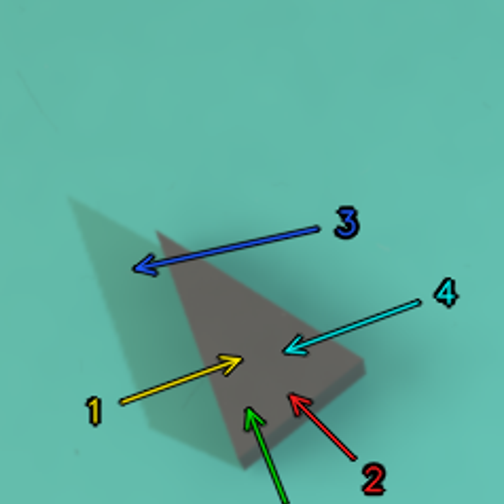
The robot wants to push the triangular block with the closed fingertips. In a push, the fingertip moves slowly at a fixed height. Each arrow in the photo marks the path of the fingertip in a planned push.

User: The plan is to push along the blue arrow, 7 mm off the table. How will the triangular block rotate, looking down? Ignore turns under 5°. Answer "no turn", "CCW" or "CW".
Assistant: CCW

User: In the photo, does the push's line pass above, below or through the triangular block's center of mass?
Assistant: Above it

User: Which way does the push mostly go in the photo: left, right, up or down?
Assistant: left
